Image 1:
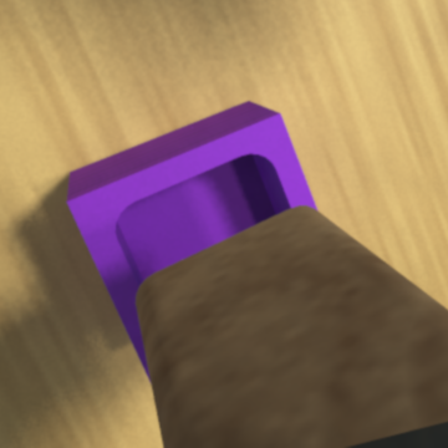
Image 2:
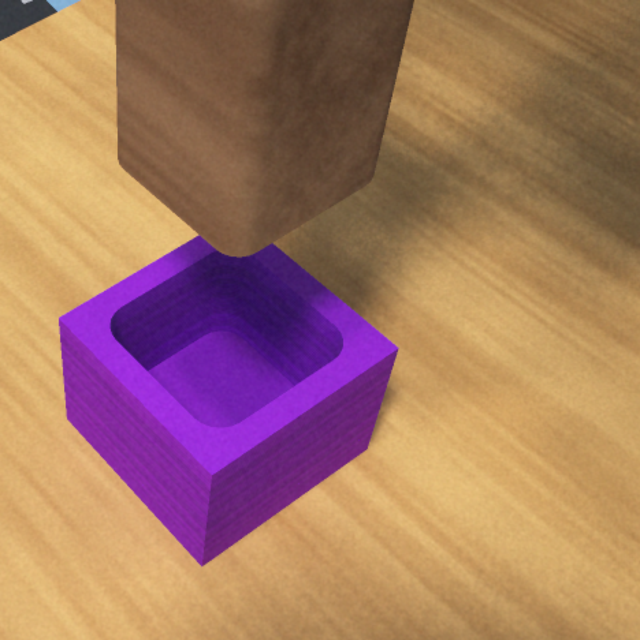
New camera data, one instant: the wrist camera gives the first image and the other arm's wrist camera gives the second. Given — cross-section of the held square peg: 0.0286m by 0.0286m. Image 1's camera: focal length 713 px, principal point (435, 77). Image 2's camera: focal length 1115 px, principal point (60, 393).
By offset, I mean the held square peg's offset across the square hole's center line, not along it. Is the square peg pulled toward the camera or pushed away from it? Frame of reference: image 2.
pushed
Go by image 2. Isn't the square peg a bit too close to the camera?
No
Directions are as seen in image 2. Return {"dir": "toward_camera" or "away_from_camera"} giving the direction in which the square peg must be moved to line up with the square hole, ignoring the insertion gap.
{"dir": "toward_camera"}
